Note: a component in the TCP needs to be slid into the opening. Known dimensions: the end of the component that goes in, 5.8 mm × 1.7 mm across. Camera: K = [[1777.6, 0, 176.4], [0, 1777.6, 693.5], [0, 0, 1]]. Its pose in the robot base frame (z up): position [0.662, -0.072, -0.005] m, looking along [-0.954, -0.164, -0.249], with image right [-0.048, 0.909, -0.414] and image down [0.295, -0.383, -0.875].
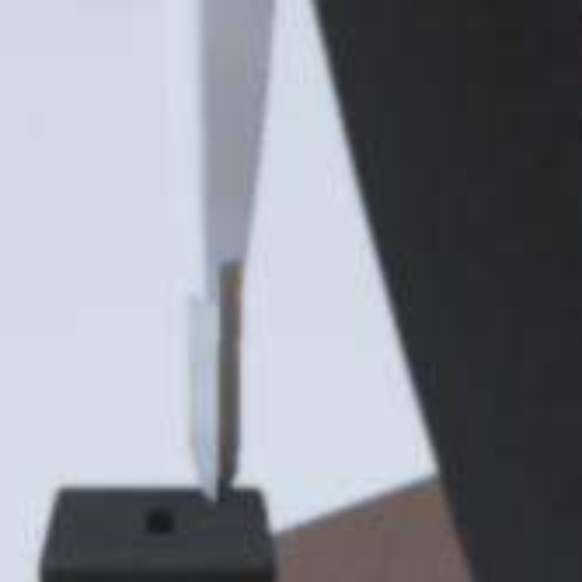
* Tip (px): (213, 495)
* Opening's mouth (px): (158, 520)
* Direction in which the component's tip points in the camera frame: [0.00, 0.88, 0.47]
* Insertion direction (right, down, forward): [0.00, 0.93, 0.37]
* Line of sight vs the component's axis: 68 deg
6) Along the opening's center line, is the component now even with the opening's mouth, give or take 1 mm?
Yes
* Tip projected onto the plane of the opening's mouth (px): (213, 499)
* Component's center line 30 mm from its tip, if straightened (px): (216, 77)
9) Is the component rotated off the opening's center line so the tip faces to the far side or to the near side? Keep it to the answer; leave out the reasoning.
Far side
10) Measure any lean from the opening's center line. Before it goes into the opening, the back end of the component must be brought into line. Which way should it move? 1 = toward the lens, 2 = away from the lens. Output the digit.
2
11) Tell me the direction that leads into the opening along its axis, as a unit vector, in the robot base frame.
[-0.08, -0.42, -0.91]
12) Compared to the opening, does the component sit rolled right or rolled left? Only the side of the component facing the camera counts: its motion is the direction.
Right
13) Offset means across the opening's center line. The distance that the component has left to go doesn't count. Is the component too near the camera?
No
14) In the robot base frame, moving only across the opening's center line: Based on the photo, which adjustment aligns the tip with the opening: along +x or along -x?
+x
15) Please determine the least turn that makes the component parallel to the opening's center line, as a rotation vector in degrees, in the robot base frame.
[0, -5, 2]
